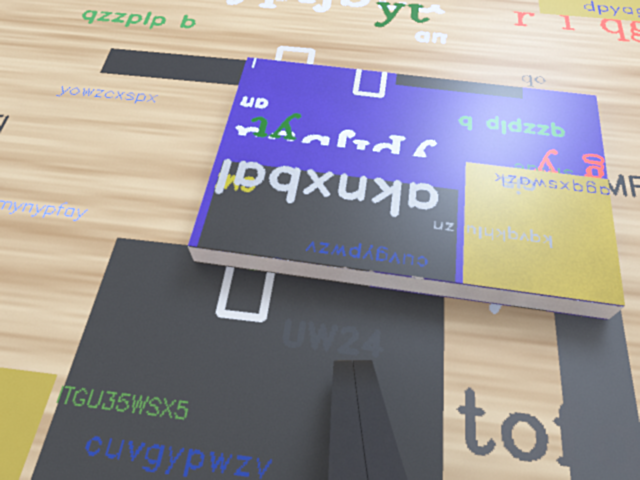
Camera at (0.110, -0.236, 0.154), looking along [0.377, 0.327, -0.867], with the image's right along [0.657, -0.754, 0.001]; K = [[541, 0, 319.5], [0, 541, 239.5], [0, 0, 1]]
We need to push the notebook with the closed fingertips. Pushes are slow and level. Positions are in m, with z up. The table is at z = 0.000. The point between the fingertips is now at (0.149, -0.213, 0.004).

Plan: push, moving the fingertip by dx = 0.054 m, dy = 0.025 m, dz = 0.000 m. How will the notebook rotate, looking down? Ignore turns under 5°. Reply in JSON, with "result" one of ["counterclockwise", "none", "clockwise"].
{"result": "none"}

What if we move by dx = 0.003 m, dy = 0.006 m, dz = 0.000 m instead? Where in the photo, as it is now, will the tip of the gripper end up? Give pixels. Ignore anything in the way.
(342, 348)

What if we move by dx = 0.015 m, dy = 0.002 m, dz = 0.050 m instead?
(401, 243)
